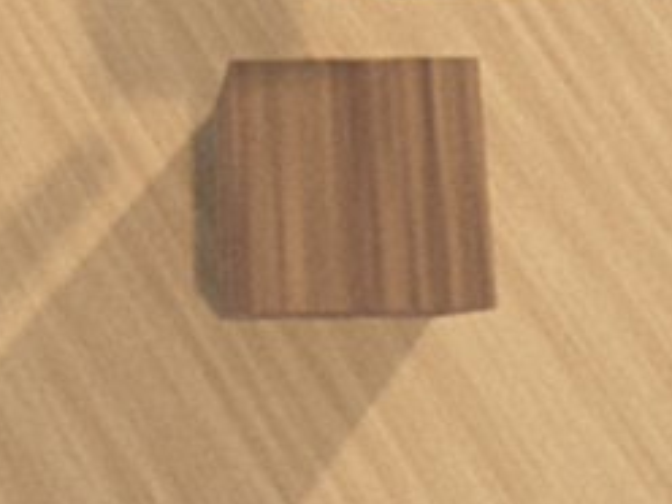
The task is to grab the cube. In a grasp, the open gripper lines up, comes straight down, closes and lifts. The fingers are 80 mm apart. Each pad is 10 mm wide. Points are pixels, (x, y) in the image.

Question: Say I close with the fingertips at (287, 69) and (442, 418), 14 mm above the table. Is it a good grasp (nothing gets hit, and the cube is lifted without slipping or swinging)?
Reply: Yes
